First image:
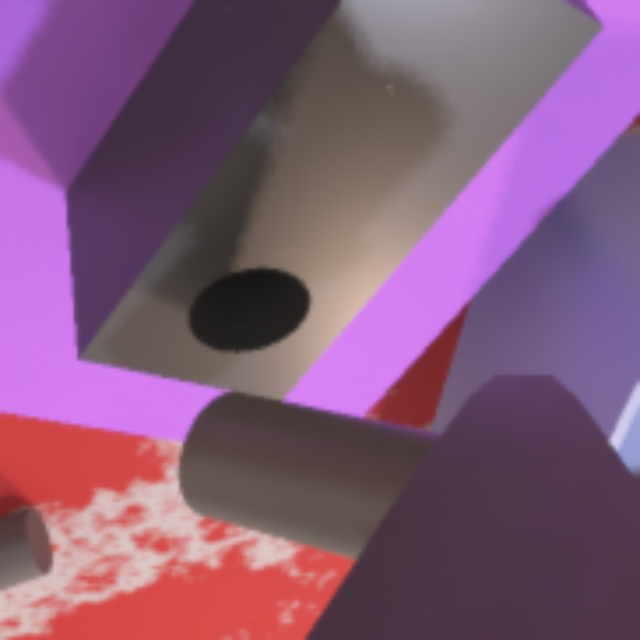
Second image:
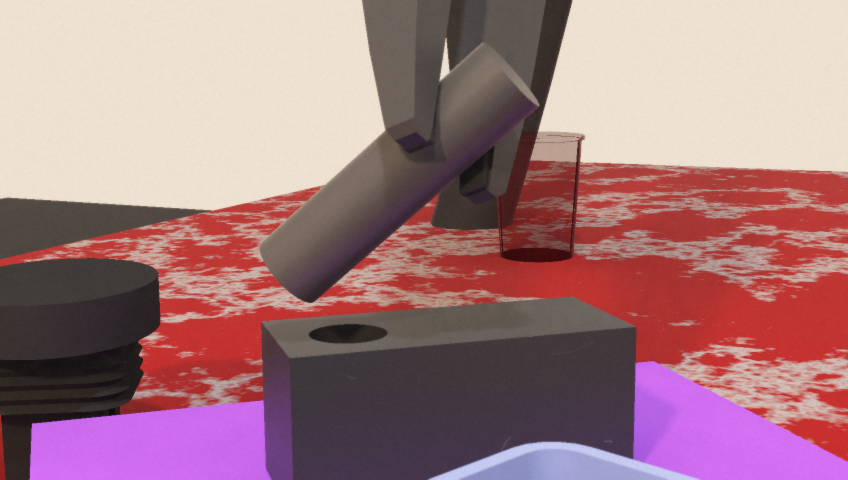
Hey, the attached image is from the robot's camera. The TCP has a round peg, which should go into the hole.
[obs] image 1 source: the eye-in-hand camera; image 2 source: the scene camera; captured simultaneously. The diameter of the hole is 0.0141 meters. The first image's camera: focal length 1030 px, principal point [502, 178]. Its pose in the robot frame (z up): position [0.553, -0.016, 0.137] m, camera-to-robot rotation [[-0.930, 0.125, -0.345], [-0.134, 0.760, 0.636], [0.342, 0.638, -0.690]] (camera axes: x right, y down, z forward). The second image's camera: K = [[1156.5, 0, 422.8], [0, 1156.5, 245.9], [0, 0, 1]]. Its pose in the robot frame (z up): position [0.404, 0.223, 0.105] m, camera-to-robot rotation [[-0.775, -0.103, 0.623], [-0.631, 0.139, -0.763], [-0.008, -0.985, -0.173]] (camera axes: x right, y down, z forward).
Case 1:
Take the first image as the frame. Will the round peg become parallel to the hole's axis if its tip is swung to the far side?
No
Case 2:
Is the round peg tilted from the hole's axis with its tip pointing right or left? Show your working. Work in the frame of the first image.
Tip at [223, 453]
20 mm back along its center line: [371, 489]
If it were straight, that would be at [254, 620]
The difference has a component of 141.8 px right
At about 10.22 px/mm, that's 141.8 / 10.22 = 13.9 mm
Its back end leans asin(13.9 / 20) = 44° that way, so its tip points left
Final answer: Left
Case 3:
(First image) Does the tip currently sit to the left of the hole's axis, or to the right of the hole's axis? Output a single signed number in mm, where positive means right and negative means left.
-6.1
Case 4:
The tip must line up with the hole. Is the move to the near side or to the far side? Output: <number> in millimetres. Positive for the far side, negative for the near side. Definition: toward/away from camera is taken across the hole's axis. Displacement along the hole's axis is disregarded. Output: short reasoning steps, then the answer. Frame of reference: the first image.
The first image: tip at [223, 453], hole at [250, 311]
The second image: tip at [288, 271], hole at [348, 333]
Let g be the gap along the axis, d the offset away from the first image's camera, and s the offset to the right in the first image
s ≈ -6.1 mm
In the first image it looks 14.6 mm out along the axis: 0.74 g + 0.67 d + 0.02 s = 14.6
In the second image it looks 11.0 mm out along the axis: 0.97 g - 0.19 d - 0.15 s = 11.0
Solving: g = 12.1 mm, d = 8.6 mm
Final answer: -8.6
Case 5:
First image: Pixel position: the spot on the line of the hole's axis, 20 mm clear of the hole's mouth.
[284, 453]
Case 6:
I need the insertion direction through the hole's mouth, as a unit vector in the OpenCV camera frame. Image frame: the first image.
[-0.34, -0.64, 0.69]
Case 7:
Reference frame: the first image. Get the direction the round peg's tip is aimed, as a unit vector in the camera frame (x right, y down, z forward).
[-0.89, -0.07, 0.45]
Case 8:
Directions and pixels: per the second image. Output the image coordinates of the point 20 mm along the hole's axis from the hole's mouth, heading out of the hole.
[346, 222]
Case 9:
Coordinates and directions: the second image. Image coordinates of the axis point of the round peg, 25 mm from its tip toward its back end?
[393, 178]
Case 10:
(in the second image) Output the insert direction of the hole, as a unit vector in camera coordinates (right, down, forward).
[0.01, 0.98, 0.17]
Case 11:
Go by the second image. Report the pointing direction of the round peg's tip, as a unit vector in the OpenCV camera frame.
[-0.73, 0.63, 0.25]
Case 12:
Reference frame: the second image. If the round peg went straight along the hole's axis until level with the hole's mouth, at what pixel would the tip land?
[290, 339]
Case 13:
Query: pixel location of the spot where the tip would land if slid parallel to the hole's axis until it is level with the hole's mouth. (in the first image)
[208, 370]
